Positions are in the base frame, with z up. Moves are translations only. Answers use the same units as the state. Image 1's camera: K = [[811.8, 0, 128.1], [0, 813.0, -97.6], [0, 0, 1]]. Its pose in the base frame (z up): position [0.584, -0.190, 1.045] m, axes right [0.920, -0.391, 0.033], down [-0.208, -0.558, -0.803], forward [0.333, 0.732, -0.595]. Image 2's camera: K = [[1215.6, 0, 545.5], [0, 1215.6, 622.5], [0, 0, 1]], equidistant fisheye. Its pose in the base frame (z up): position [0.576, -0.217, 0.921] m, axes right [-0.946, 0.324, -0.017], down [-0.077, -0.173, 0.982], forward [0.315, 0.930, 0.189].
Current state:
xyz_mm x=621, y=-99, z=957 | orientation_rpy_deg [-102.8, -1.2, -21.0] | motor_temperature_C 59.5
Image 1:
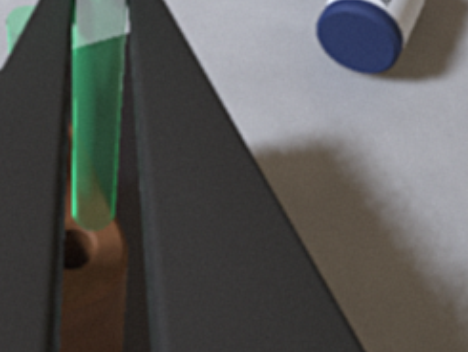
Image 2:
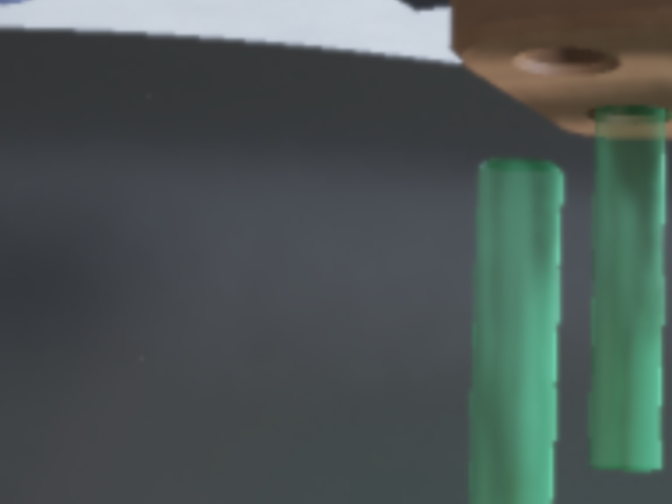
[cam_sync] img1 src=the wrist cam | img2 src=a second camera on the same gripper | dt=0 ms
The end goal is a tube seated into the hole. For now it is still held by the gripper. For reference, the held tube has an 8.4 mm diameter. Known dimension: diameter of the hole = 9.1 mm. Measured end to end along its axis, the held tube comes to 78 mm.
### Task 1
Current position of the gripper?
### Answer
x=621, y=-99, z=957
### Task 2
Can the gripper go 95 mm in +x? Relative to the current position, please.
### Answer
x=95, y=0, z=0
